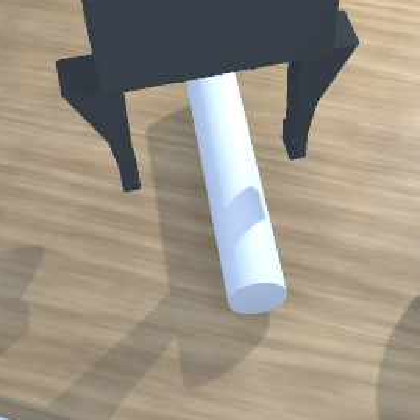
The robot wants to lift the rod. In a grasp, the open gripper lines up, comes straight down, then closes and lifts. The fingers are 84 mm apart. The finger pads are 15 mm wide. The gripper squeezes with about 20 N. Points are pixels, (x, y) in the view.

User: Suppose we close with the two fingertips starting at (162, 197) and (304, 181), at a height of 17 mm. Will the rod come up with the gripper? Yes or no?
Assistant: Yes
